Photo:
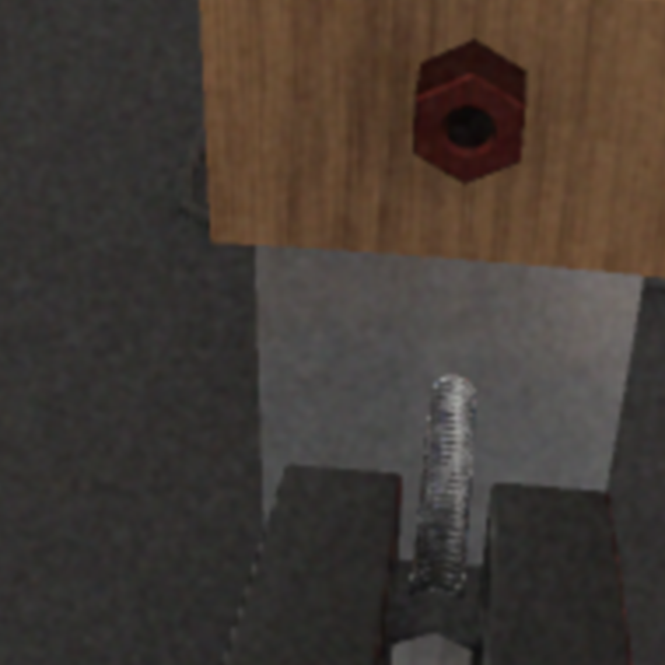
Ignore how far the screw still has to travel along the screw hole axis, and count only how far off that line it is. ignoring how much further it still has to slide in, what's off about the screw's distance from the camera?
it's too far

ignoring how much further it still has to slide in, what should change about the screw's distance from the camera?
make it closer

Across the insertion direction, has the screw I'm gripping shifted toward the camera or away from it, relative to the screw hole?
It has shifted away from the camera.
